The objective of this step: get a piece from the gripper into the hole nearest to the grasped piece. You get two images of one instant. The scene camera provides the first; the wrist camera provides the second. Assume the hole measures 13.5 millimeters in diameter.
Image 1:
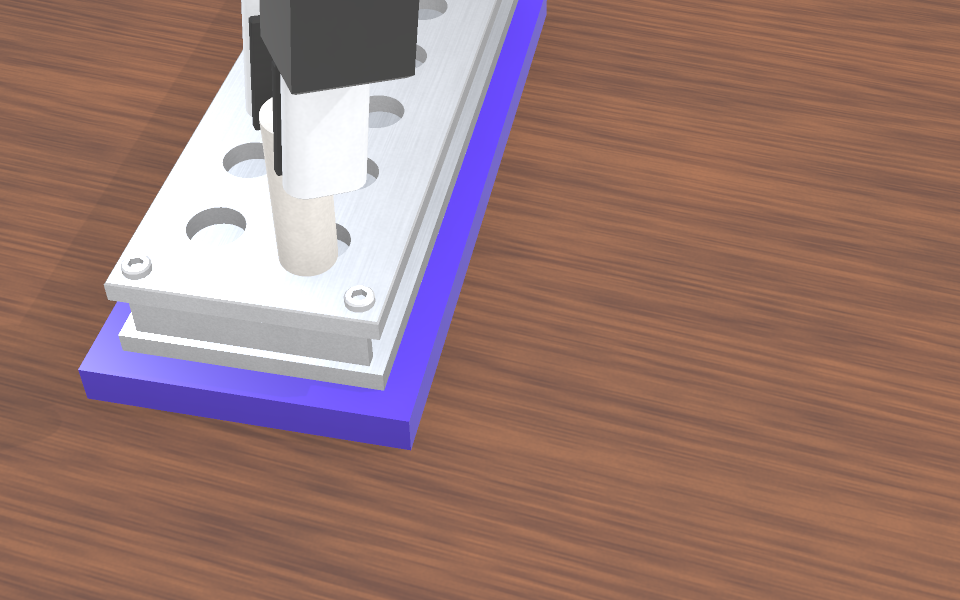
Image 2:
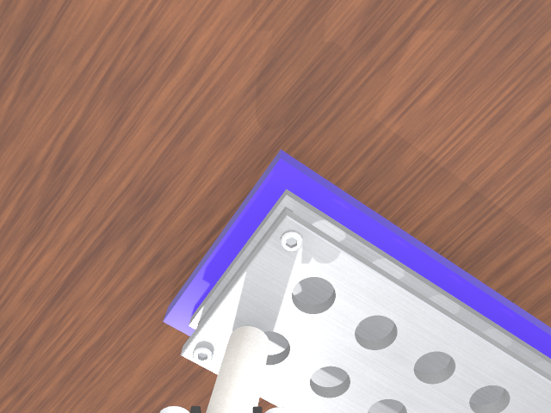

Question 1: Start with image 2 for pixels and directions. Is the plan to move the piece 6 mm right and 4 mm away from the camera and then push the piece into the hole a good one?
Not yet. Tilt the piece's tail end 5.6° right, pivoting on its tip. Then make that move, and push it straight in.
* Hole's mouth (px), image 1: (320, 241)
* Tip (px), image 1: (308, 254)
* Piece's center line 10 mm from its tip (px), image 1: (304, 222)
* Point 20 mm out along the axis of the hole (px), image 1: (311, 170)
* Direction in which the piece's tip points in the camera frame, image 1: [-0.03, 0.64, 0.77]
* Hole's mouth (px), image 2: (269, 348)
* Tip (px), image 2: (249, 343)
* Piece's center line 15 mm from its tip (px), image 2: (240, 375)
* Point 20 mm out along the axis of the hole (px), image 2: (267, 393)
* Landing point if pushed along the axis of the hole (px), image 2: (249, 337)
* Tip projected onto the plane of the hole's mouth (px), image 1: (309, 264)
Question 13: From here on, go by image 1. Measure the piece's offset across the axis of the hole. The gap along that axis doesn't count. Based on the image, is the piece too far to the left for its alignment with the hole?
Yes
